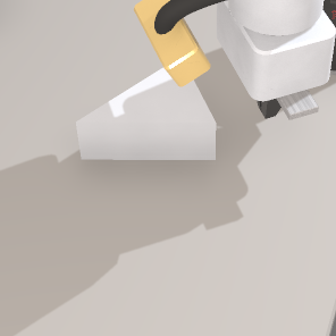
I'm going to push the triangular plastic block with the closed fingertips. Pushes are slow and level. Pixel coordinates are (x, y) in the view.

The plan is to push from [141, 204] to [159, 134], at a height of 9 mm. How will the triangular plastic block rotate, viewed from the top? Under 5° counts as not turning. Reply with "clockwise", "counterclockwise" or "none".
none
